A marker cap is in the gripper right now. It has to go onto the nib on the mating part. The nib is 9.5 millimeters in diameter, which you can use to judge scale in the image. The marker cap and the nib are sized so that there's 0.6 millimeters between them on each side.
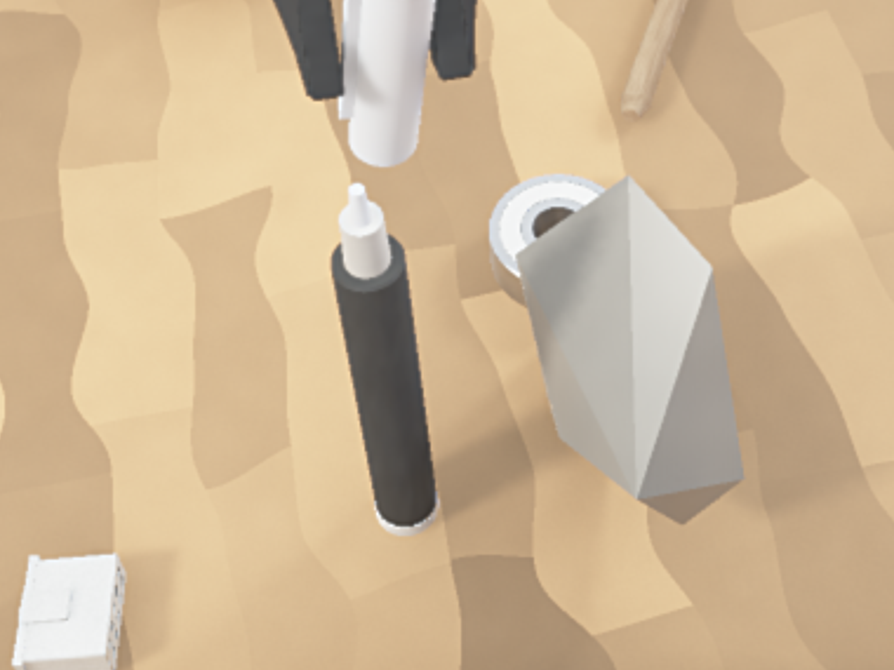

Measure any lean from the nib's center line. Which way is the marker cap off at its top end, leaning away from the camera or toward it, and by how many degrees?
Toward the camera, 5.6°
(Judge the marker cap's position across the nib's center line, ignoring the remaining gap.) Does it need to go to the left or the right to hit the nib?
left
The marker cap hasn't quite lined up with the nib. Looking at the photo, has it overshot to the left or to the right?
It has overshot to the right.
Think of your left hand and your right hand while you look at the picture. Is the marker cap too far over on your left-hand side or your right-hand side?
It's too far over on the right-hand side.
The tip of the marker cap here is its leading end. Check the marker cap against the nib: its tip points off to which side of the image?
Left
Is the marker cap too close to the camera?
No.
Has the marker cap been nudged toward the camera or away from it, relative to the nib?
Away from it
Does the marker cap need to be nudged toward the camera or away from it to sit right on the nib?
Toward it
